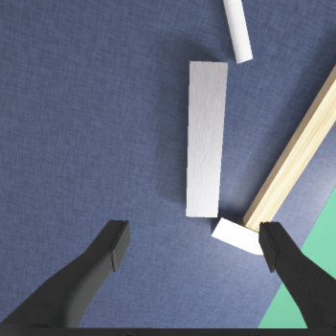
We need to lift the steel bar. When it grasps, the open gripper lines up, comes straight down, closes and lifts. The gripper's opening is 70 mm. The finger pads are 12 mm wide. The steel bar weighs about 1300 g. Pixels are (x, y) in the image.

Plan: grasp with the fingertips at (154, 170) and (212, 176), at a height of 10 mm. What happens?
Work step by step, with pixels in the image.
Way in: a finger hits the steel bar at (213, 186).
Answer: A finger hits the steel bar on the way in.
